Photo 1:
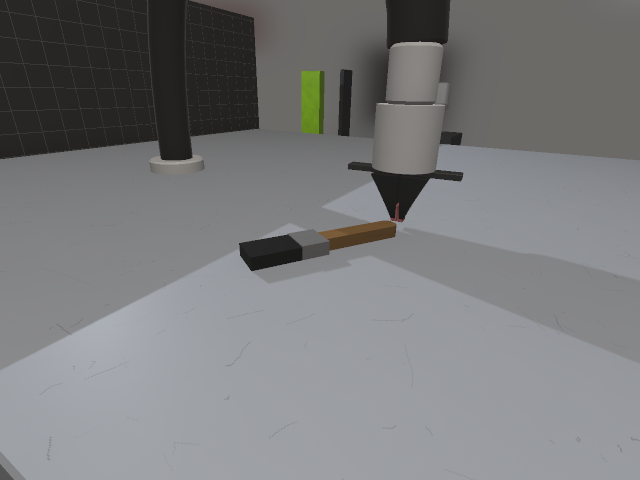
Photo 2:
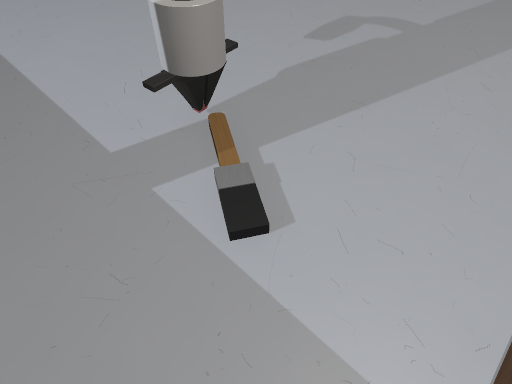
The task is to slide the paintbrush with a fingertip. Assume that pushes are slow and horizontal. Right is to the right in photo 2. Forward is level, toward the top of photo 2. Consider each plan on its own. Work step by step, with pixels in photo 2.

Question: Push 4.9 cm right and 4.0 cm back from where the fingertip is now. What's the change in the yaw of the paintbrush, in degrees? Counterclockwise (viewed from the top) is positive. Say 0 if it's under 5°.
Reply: Center of mass: (231, 171)
Path: (200, 108) to (244, 132)
Looking along the push, its line passes 5.0 cm left of the center of mass.
Pushing on the left turns it clockwise.
Answer: -19

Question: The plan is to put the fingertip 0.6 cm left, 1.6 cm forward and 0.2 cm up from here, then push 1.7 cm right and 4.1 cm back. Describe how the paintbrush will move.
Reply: Center of mass: (231, 171)
Path: (196, 98) to (207, 121)
Looking along the push, its line passes 0.1 cm left of the center of mass.
That leaves almost no lever to turn it.
Answer: It slides along with almost no turn.

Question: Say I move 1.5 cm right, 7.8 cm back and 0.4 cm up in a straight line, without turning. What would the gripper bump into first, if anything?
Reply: Path of the gripper's tip: (200, 108) to (206, 154)
Height above the table: 0.7 cm to 1.1 cm
After 1.8 cm, a finger hits the paintbrush at (209, 114).
Answer: The paintbrush
